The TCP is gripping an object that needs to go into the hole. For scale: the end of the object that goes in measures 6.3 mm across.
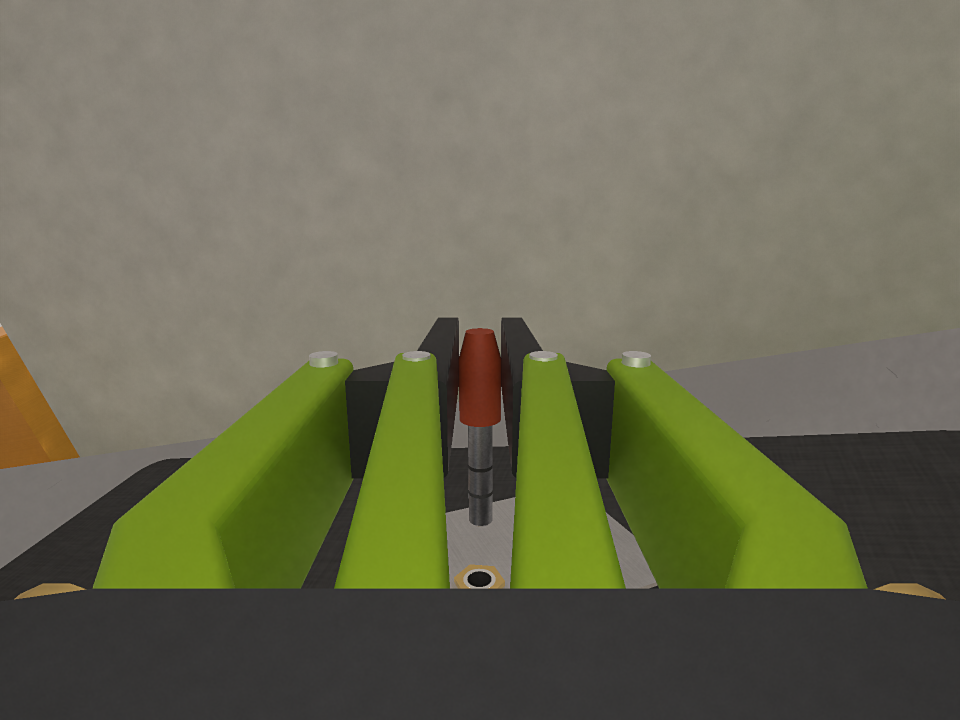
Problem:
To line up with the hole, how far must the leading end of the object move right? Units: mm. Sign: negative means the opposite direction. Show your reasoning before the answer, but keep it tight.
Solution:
Leading end at [480, 522], hole at [479, 579]
Gap along the axis ≈ 16.7 mm
Pushed straight in, it lands at [480, 575]
Its miss has a component of 1.4 px right
Scale that way ≈ 3.61 px/mm
Offset = 1.4 / 3.61 = 0.4 mm
Answer: -0.4
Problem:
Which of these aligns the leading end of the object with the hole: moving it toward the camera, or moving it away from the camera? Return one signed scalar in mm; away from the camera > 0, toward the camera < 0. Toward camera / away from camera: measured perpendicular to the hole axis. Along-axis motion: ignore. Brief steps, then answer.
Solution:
Leading end at [480, 522], hole at [479, 579]
Gap along the axis ≈ 16.7 mm
Pushed straight in, it lands at [480, 575]
Its miss has a component of 3.7 px away from the camera
Scale that way ≈ 2.34 px/mm
Offset = 3.7 / 2.34 = 1.6 mm
Answer: -1.6
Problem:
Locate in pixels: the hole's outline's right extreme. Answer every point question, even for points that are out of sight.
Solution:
[491, 579]
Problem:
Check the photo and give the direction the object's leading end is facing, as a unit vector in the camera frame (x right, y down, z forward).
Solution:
[0.01, 0.96, 0.27]
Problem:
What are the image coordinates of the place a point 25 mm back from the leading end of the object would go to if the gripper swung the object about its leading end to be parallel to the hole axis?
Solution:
[480, 436]
